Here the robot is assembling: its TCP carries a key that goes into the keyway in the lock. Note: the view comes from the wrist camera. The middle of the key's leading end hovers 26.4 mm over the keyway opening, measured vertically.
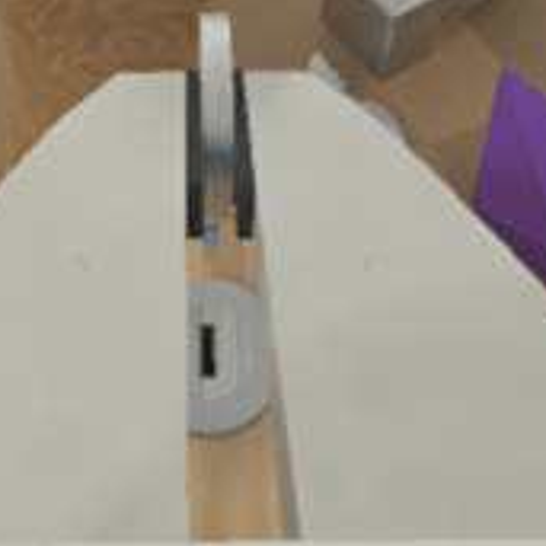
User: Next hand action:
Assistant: It's lined up and straight, so push it straight in.

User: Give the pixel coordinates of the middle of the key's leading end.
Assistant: (209, 254)

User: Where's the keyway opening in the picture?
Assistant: (207, 350)

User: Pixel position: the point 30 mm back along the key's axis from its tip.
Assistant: (214, 101)

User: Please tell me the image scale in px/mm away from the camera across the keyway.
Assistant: 7.3

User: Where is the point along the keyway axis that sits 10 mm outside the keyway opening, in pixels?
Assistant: (208, 316)

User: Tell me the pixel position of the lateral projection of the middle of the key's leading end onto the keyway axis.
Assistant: (209, 252)

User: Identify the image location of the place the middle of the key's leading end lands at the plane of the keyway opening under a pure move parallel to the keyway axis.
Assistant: (207, 352)
